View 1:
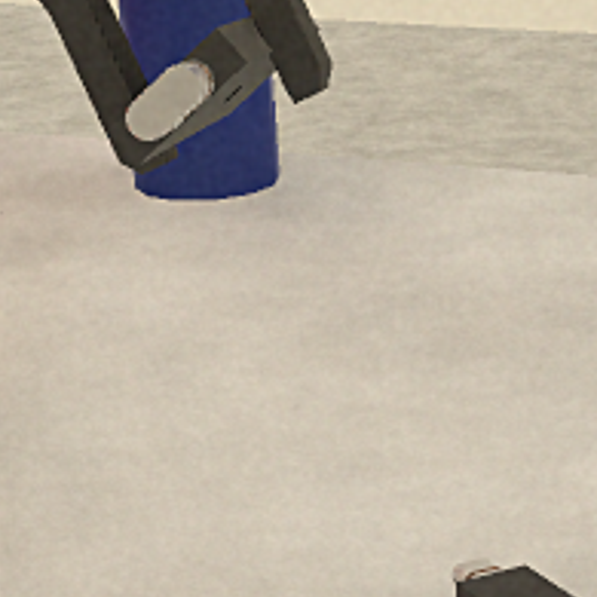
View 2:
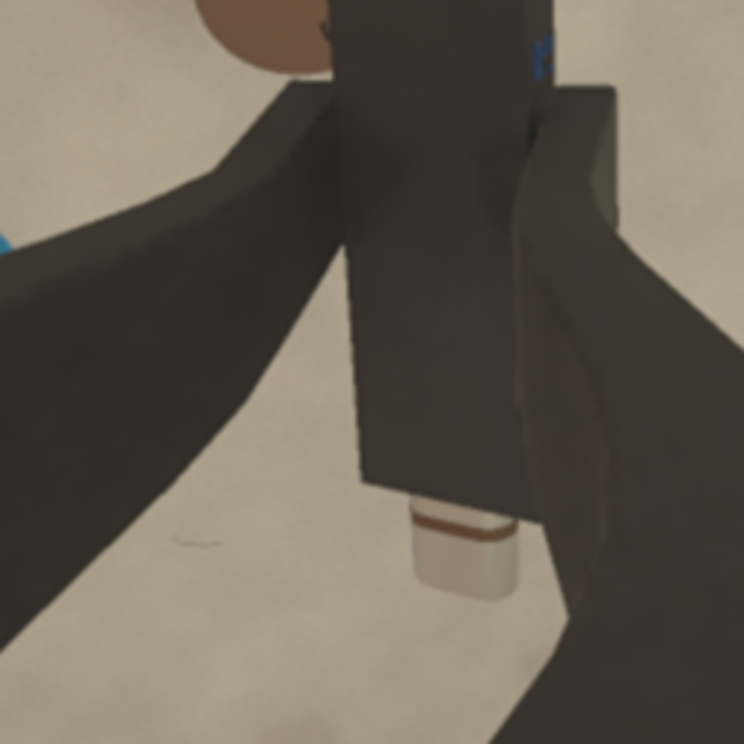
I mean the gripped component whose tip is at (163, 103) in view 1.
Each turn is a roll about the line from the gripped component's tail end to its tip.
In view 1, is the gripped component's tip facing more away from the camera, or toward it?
toward

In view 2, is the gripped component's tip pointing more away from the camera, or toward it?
away

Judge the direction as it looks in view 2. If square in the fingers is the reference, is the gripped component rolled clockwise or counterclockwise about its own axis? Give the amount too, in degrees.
18° clockwise

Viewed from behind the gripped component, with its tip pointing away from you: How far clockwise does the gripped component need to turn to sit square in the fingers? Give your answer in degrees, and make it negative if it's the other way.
-18

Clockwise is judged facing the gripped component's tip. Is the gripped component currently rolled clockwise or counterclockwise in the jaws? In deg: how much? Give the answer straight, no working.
18° counterclockwise
